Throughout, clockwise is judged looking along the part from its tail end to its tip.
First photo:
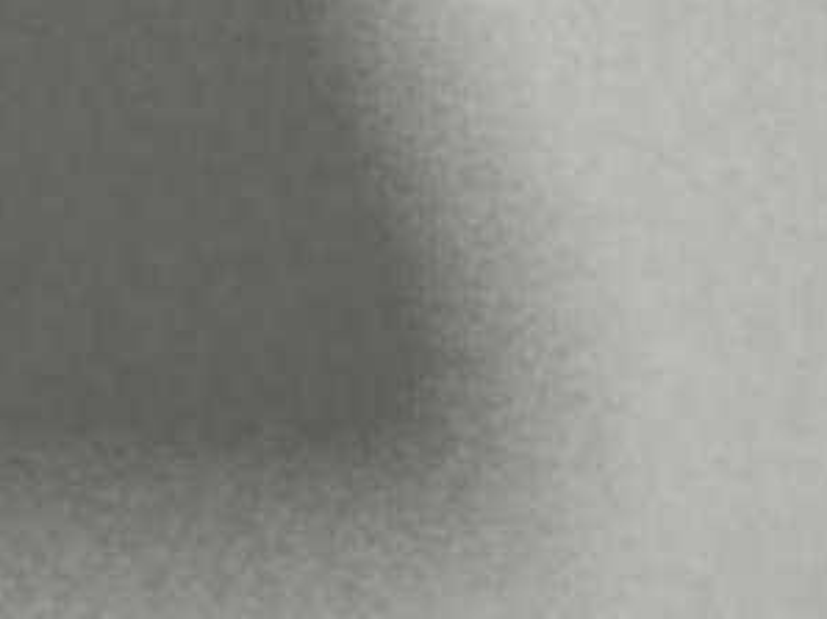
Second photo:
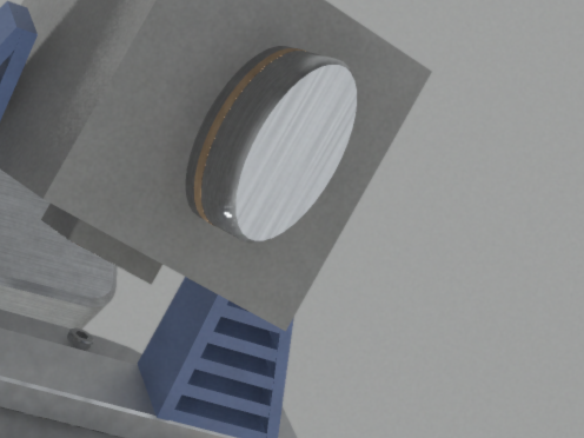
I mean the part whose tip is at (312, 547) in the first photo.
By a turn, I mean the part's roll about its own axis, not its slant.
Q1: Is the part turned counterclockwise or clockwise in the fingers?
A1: counterclockwise
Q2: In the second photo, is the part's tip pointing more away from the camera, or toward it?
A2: toward
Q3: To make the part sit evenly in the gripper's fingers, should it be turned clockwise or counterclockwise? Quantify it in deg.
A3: clockwise, 11 deg
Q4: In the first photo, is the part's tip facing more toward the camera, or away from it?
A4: away
